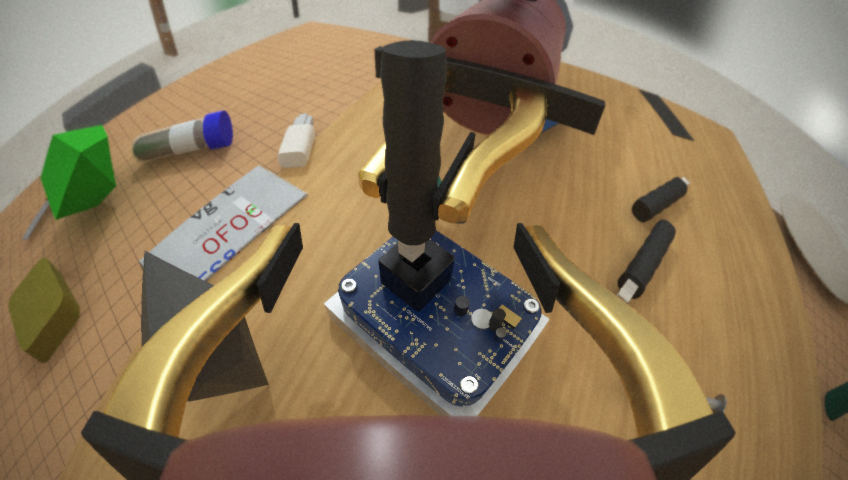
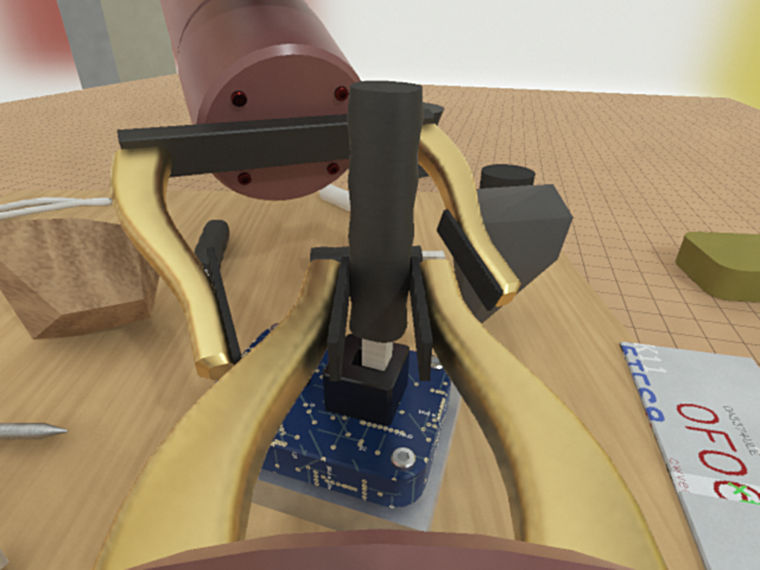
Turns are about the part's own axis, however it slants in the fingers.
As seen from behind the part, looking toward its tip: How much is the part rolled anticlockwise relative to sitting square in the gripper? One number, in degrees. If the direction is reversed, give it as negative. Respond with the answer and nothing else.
-18.3
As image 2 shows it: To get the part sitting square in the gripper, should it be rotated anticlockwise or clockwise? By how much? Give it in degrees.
18.3° anticlockwise
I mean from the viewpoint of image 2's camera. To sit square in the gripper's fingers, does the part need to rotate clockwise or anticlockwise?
anticlockwise
